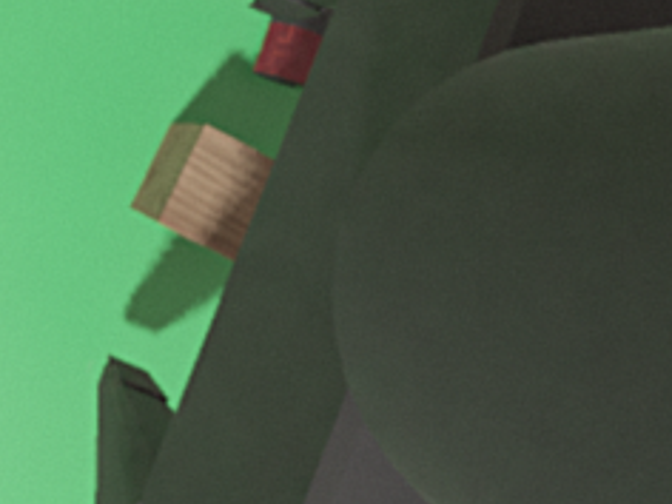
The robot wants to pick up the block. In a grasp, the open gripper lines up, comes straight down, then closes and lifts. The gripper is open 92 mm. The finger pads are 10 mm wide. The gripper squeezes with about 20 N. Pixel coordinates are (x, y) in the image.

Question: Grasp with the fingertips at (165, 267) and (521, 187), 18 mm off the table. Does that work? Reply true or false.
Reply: false
